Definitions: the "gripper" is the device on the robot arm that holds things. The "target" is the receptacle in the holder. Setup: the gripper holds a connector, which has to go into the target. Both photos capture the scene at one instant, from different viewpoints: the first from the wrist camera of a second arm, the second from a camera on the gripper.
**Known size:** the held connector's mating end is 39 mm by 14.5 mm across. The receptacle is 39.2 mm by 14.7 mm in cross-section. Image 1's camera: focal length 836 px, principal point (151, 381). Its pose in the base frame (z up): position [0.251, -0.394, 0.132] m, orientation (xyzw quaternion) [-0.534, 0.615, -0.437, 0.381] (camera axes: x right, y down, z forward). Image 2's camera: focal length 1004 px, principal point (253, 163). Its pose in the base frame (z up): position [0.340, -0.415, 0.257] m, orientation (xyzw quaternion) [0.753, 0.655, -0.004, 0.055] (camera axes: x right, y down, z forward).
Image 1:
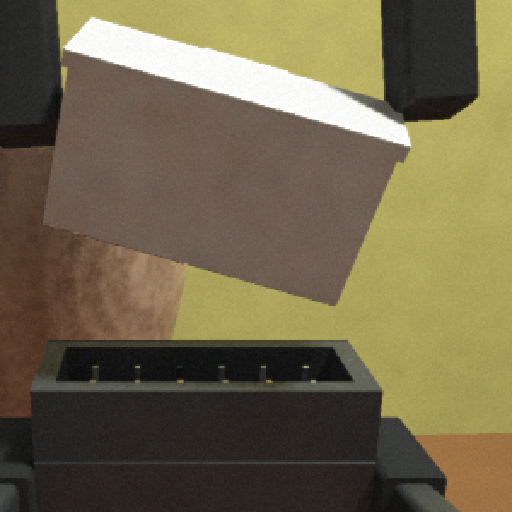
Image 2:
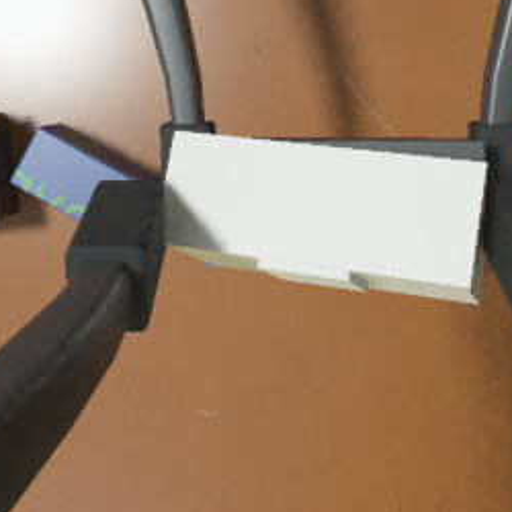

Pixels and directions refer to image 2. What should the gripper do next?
Swing the connector's tail end 13° to the right and 16° toward the bottom of the picture, pivoting on its leading end. Turn it 7° anticlockwise, as seen from its tail end. Shift the connector 1.1 mm to the left and 2.8 mm toward the top of the picture. Then slide it straight in.

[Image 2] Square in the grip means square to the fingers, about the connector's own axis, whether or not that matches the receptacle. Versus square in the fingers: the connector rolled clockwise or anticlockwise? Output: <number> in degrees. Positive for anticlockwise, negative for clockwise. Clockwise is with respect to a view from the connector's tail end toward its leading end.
-10
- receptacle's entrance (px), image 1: (202, 363)
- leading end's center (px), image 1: (195, 241)
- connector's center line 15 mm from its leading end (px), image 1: (225, 135)
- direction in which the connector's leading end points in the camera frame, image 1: [-0.22, 0.77, 0.59]
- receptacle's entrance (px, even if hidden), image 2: (341, 205)
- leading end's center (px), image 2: (349, 234)
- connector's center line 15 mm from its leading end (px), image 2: (326, 215)
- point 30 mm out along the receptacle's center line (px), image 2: (343, 226)
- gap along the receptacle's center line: 16.4 mm
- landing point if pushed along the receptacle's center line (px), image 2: (347, 222)
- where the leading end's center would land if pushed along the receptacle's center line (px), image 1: (193, 356)
